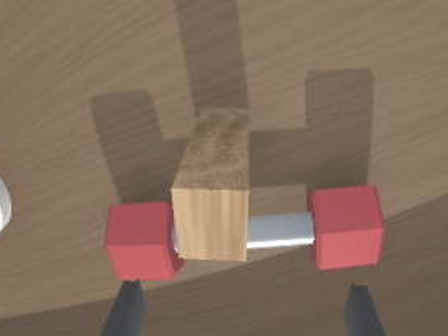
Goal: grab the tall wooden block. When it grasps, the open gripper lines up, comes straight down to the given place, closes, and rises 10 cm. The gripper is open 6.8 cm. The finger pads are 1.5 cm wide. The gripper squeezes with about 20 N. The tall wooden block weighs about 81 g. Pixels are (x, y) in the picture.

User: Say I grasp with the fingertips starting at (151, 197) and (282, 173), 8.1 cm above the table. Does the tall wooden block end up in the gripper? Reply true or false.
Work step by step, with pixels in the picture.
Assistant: Way in: clear.
The fingers overlap it by 2.6 cm from their tips.
Width at the pads: 3.5 cm
Once gripped, the pads press on it about 5° from head-on.
Weight: about 81 g
Center of mass: (219, 170), 0.6 cm horizontally from the middle of where it's gripped
The pads can hold that.
Answer: true
